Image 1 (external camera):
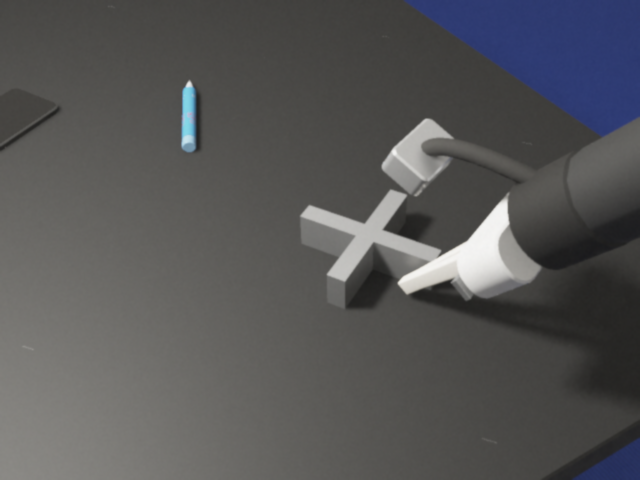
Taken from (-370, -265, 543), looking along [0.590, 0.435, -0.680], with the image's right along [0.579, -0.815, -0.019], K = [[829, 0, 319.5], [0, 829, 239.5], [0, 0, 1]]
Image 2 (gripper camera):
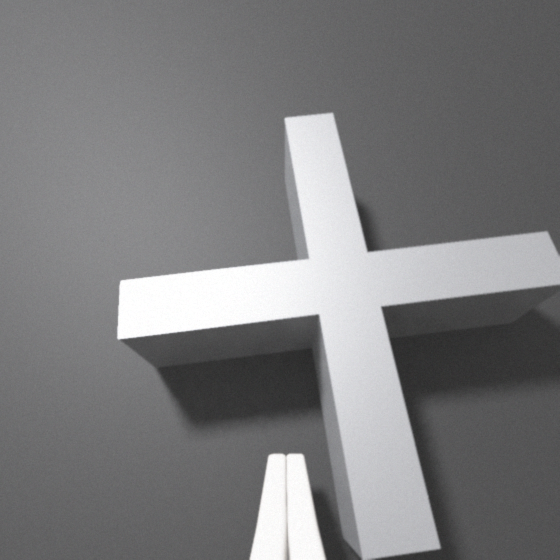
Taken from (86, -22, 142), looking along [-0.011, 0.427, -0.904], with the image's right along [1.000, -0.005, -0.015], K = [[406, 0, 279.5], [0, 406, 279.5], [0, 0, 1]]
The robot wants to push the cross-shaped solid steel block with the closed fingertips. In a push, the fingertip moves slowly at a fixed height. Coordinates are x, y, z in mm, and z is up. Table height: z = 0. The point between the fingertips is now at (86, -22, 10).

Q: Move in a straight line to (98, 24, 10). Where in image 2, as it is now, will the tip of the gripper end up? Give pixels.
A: (320, 324)

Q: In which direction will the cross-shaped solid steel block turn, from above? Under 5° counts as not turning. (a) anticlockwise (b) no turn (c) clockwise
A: b

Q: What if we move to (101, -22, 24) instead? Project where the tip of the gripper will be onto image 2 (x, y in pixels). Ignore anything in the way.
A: (341, 474)

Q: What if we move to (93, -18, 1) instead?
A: (307, 459)
